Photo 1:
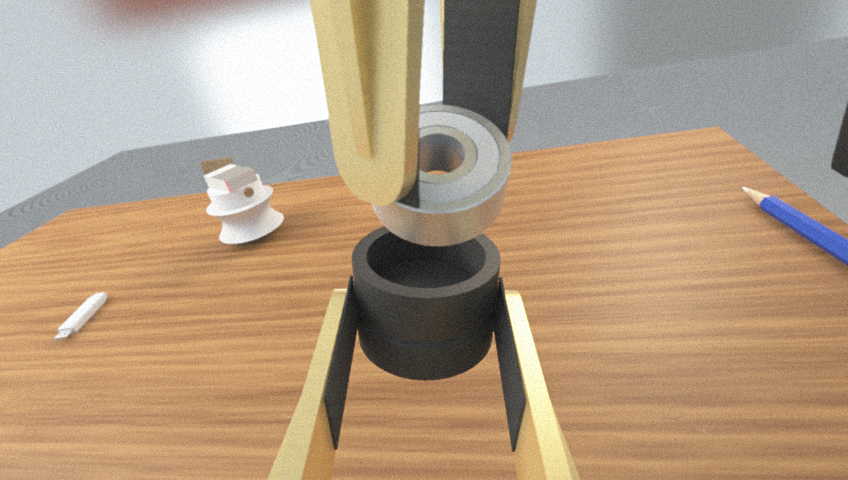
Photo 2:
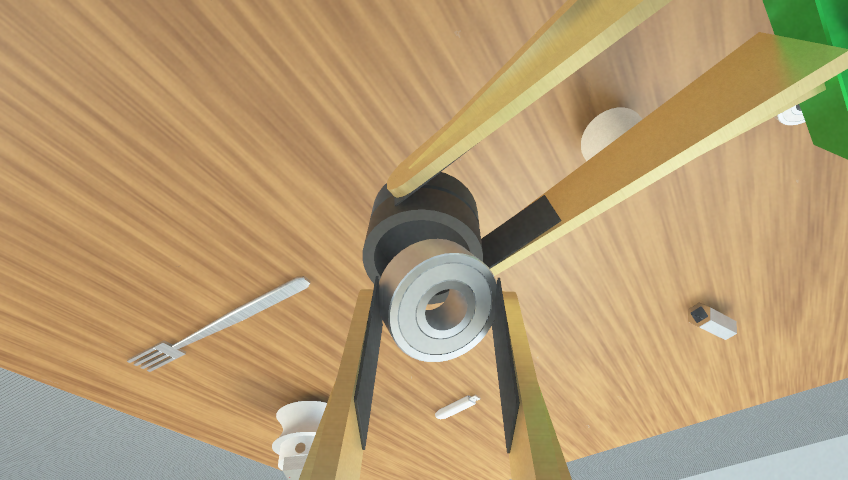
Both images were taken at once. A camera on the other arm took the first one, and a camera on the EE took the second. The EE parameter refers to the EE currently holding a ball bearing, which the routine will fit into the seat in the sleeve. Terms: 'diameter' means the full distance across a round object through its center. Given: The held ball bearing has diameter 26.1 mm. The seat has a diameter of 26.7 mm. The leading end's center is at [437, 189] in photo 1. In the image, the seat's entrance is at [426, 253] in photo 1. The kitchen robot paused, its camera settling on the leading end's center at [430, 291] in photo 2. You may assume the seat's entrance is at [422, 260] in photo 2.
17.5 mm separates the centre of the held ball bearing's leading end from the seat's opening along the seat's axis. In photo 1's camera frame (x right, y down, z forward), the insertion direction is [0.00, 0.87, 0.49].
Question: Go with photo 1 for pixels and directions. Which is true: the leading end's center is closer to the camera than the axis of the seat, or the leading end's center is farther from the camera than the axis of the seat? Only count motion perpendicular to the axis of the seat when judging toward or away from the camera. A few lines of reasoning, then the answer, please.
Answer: Photo 1: leading end at [437, 189], seat at [426, 253]
Photo 2: leading end at [430, 291], seat at [422, 260]
Let g be the gap along the axis, d the offset away from photo 1's camera, and s the offset to the right in photo 1
s ≈ 2.1 mm
In photo 1 it looks 12.4 mm out along the axis: 0.85 g + 0.52 d - 0.01 s = 12.4
In photo 2 it looks 2.3 mm across the axis (right is positive): -0.75 d - 0.66 s = 2.3
Solving: g = 17.6 mm, d = -4.9 mm
Final answer: closer
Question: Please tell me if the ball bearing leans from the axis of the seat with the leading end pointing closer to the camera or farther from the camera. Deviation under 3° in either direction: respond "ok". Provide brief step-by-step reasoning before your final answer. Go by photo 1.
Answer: If it were straight, the ball bearing would be seen about 67° from end-on
It's seen about 40° from end-on
Its back end leans 67 - 40 = 27° closer to the camera, so its leading end points farther from the camera
Final answer: farther
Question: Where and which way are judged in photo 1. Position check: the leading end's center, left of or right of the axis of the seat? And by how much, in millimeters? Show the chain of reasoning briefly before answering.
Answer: Leading end at [437, 189], seat at [426, 253]
Gap along the axis ≈ 17.5 mm
Pushed straight in, it lands at [435, 265]
Its miss has a component of 9.8 px right
Scale that way ≈ 4.57 px/mm
Offset = 9.8 / 4.57 = 2.1 mm
Final answer: right, 2.1 mm
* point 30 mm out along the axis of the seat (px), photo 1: [427, 119]
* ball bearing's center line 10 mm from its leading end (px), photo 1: [437, 153]
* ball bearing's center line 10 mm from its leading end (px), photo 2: [446, 309]
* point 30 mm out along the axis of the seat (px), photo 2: [417, 345]
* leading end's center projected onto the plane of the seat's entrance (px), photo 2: [431, 247]
